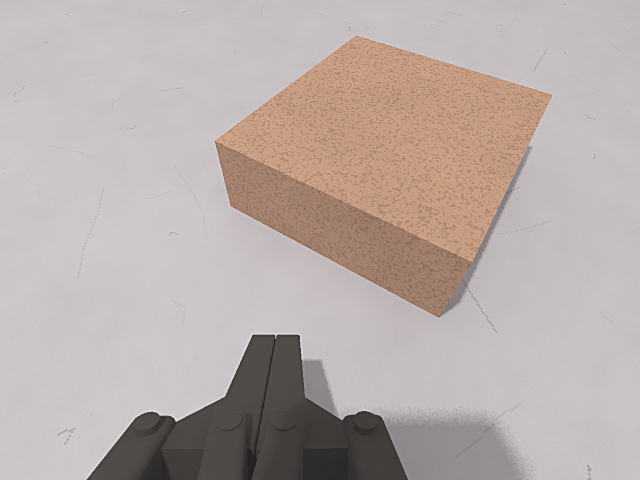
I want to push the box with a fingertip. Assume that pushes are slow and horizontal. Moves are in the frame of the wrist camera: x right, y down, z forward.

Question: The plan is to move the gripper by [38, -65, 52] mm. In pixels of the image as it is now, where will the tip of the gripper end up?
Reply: [380, 161]

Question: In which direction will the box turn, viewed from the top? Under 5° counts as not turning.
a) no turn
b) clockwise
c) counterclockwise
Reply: a

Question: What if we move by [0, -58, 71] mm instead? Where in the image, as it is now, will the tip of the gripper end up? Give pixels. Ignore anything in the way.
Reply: [293, 183]

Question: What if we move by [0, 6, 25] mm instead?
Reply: [284, 346]

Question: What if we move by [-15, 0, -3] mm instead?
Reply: [221, 354]

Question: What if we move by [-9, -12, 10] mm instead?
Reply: [249, 303]

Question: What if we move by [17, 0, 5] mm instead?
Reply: [335, 346]
